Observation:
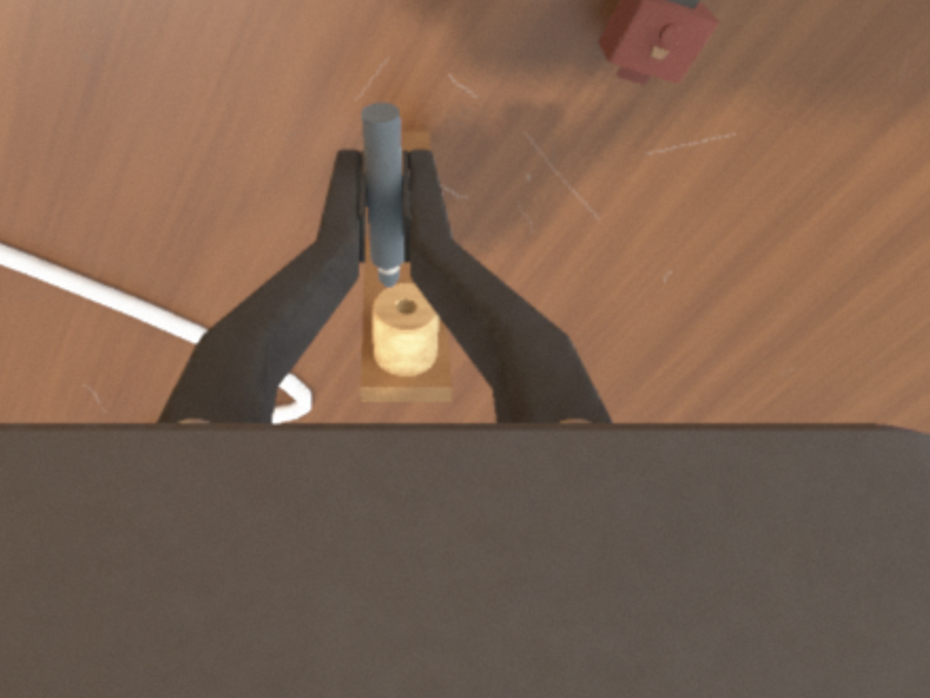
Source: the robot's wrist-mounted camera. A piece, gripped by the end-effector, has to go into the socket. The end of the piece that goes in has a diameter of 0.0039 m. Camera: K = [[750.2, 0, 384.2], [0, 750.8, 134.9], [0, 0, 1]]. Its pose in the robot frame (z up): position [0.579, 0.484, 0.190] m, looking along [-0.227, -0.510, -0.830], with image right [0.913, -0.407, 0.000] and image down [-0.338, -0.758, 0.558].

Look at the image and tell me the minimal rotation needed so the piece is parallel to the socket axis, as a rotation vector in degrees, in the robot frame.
[0, 0, -2]
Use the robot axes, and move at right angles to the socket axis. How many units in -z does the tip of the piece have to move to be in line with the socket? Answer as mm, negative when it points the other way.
+7.5
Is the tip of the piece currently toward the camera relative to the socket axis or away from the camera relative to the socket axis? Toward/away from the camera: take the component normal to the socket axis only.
toward
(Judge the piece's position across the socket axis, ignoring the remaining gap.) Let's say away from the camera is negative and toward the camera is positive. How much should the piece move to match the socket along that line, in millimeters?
-7.6 mm
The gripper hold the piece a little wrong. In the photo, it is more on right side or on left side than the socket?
Left side
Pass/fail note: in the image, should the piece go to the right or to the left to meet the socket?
To the right
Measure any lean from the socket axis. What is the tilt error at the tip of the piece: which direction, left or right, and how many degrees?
Right, 2°
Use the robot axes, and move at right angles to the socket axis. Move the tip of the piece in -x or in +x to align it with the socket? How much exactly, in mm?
3.2 mm +x
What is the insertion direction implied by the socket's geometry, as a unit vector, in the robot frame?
[-0.41, -0.91, 0.00]
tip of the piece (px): (389, 284)
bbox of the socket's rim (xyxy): [395, 298, 417, 314]
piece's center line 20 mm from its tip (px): (384, 199)
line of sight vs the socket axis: 43°
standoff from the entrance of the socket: 13.7 mm
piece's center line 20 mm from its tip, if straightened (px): (389, 199)
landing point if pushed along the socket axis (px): (388, 335)
